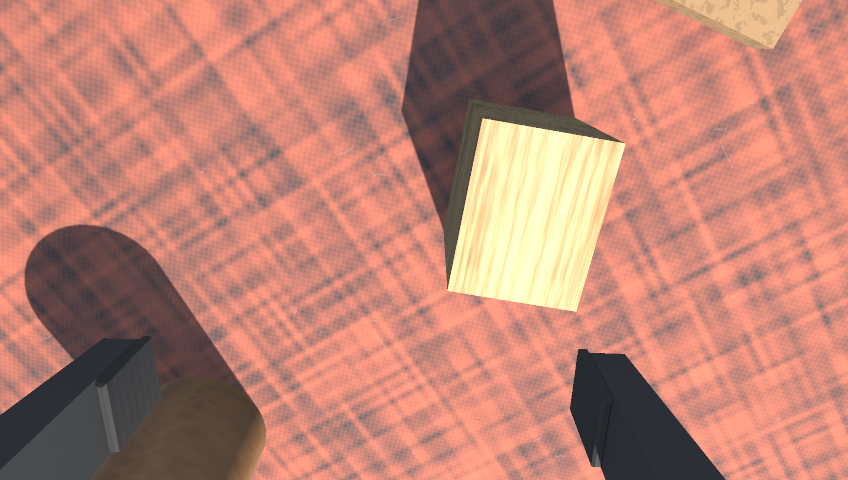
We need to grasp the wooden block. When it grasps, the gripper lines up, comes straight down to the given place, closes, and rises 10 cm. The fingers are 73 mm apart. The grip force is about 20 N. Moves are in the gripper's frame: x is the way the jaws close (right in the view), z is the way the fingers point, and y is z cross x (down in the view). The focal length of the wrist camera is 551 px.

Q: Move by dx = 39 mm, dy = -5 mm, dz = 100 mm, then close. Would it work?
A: Yes

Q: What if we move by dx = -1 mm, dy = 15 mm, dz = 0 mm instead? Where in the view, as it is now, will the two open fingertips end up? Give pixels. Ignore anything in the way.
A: (162, 434) and (558, 446)

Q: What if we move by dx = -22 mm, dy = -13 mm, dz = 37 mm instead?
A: (130, 224) and (444, 234)

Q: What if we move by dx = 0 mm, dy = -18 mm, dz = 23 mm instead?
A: (199, 229) and (555, 239)

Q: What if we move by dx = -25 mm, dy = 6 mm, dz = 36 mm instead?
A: (126, 302) and (430, 311)

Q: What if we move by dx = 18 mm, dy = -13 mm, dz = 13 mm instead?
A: (276, 271) and (659, 283)
